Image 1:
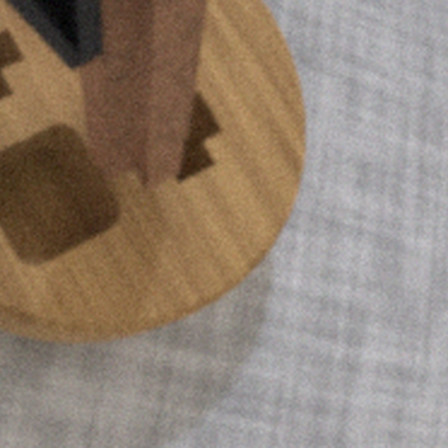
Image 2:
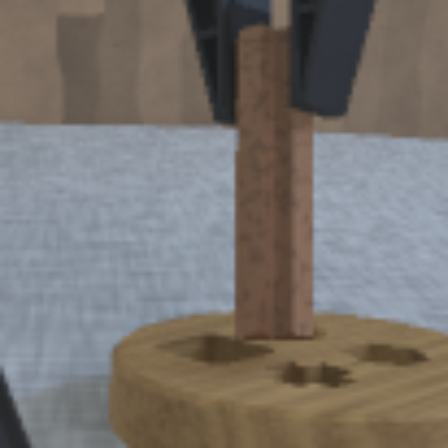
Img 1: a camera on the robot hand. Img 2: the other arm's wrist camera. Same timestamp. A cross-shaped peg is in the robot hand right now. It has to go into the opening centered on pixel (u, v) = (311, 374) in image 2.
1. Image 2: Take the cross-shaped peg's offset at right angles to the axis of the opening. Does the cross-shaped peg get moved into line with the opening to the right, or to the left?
right

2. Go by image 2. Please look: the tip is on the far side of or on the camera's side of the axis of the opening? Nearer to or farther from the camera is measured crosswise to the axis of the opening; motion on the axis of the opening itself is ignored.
Far side

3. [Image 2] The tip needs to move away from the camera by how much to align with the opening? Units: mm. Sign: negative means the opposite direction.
-6.4

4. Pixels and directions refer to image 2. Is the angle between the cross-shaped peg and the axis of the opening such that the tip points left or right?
Right

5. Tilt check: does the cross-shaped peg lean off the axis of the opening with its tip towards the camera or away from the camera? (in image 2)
Towards
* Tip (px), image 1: (139, 145)
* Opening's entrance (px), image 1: (172, 130)
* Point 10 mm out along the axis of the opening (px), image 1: (191, 112)
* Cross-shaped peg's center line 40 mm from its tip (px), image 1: (140, 33)
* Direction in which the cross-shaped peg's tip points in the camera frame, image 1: [0.00, 0.37, 0.93]
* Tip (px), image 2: (273, 337)
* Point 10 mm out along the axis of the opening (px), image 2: (314, 330)
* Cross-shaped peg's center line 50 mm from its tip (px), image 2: (274, 119)
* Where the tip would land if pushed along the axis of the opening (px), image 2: (271, 364)
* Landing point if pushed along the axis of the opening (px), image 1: (128, 155)
